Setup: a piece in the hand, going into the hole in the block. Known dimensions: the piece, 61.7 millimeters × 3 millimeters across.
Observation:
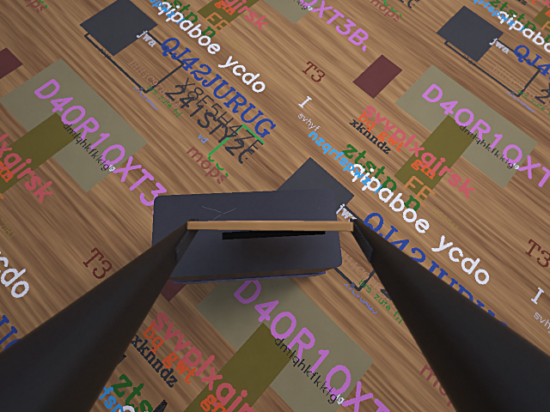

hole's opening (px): [274, 233]
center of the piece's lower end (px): [289, 223]
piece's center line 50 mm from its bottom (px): [270, 225]
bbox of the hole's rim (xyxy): [222, 227, 325, 239]
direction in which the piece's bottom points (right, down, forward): [0.20, 0.04, 0.98]
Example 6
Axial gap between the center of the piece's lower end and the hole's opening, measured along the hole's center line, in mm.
Unclear from nearly end-on: roughly 8 to 28 mm. A side view would settle it.
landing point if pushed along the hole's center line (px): [286, 229]
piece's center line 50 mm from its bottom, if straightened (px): [302, 195]
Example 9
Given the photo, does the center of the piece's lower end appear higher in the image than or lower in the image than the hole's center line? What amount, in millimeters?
higher, 2 mm
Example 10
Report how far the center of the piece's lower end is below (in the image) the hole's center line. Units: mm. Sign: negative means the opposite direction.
-2
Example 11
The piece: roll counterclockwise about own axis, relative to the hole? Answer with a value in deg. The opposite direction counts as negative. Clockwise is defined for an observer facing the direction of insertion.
-5
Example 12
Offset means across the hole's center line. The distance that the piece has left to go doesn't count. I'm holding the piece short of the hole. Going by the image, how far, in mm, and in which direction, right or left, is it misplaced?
8 mm, right
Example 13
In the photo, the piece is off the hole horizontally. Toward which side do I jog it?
The left side
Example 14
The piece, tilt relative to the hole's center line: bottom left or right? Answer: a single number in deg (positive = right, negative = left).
15
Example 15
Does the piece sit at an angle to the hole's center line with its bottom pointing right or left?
right
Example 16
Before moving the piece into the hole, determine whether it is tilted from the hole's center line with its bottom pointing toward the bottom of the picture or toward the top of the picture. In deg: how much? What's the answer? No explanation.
up, 13°
